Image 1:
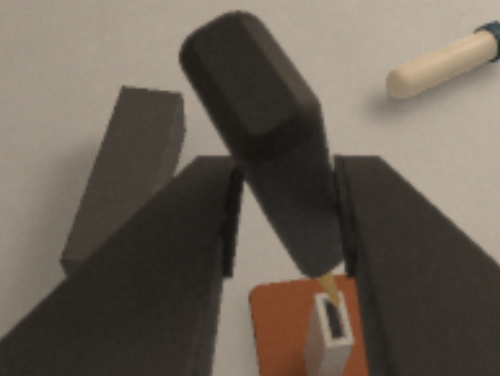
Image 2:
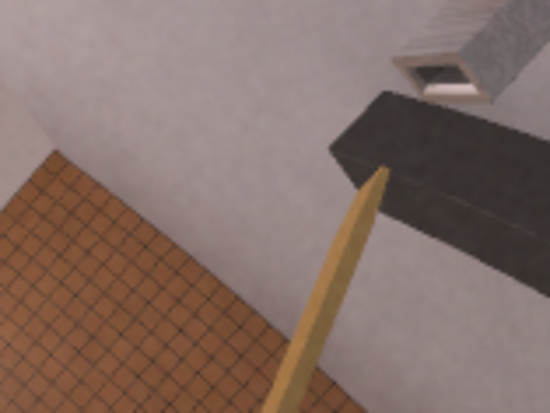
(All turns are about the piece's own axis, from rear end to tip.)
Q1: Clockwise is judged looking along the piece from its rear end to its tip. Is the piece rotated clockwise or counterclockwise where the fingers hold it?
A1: Counterclockwise
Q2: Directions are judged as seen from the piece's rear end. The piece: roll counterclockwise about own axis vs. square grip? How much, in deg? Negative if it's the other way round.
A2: 32
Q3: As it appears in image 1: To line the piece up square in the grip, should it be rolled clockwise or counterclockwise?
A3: Clockwise
